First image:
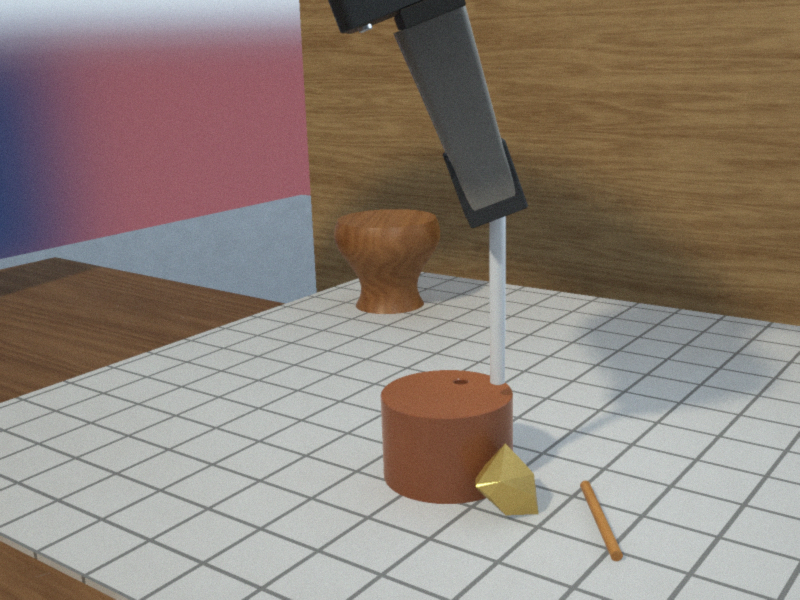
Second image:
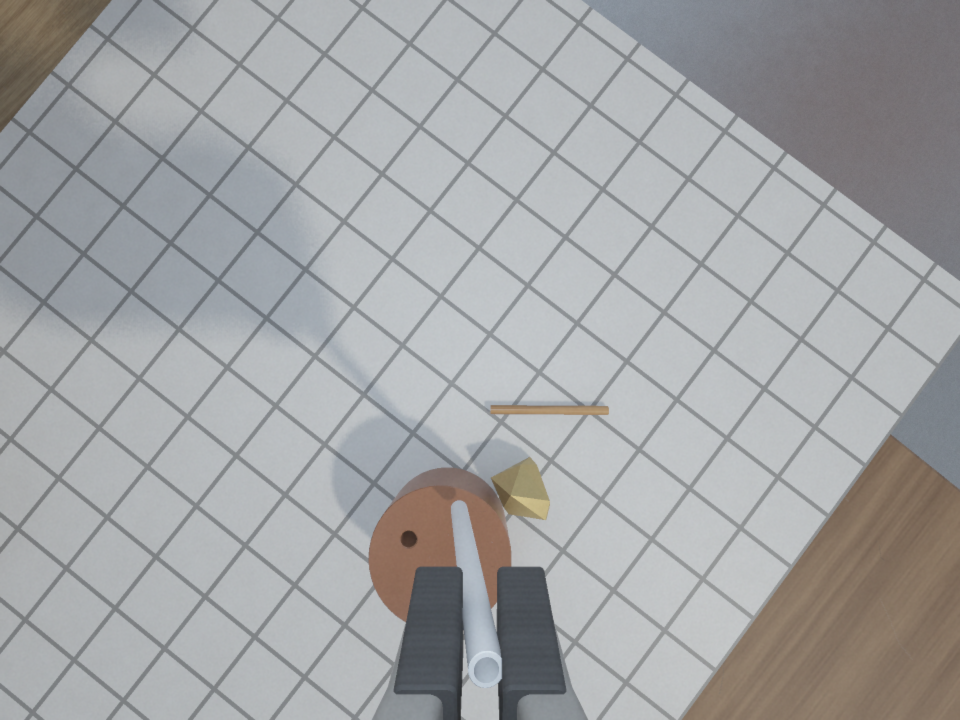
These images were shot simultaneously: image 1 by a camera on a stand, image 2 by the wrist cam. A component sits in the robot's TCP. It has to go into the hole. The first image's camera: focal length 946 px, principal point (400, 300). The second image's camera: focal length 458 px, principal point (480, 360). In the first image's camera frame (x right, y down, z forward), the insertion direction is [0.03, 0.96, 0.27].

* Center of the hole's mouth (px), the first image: (460, 381)
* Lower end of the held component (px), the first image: (497, 381)
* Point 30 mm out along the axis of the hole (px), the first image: (459, 316)
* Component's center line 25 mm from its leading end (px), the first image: (497, 326)
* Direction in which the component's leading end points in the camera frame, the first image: [0.04, 0.93, 0.36]
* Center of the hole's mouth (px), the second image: (408, 539)
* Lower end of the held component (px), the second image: (459, 508)
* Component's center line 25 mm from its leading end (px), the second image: (462, 530)
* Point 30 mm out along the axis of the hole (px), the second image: (394, 571)
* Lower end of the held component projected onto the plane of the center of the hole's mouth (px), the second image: (459, 503)
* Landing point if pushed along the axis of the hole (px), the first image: (497, 397)
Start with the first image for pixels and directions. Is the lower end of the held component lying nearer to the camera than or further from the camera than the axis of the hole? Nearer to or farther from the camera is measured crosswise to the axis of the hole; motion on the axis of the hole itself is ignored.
Nearer
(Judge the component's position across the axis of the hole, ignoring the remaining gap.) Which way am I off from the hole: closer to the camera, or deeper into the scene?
Closer to the camera.
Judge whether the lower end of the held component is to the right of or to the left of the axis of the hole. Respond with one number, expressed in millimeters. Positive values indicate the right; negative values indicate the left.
+15.7
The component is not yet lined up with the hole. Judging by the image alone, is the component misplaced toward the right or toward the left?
Toward the right
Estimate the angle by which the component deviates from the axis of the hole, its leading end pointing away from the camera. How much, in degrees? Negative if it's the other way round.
+5.4
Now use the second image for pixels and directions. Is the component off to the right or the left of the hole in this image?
The right
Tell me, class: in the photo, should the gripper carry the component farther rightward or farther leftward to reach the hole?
It should carry it farther leftward.
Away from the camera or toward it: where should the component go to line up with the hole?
Away from it
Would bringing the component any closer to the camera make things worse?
Yes
